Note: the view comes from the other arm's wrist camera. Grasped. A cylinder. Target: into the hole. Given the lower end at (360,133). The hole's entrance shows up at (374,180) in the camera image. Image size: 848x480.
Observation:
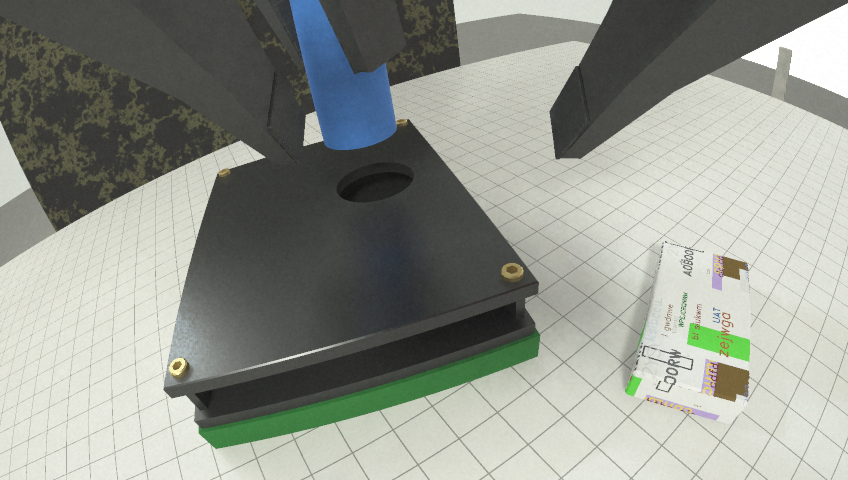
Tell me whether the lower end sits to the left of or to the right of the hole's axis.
Left
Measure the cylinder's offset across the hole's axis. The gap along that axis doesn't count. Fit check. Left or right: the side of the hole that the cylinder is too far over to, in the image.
Left
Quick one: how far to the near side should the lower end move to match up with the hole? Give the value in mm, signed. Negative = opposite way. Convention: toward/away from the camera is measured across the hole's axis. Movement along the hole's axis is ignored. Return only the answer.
-1.2
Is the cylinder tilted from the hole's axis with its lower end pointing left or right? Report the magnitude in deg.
0°
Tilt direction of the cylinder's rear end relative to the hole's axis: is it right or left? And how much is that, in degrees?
0°
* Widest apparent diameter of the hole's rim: 79 px
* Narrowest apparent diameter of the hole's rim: 37 px
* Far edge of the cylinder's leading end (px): (357,121)
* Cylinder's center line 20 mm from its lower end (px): (349,83)
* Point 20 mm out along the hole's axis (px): (364,135)
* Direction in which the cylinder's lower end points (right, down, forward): [0.13, 0.79, 0.60]
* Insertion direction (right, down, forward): [0.13, 0.79, 0.60]
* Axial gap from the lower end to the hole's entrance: 21.6 mm
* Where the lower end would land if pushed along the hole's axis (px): (371,183)
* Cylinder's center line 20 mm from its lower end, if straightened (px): (349,83)
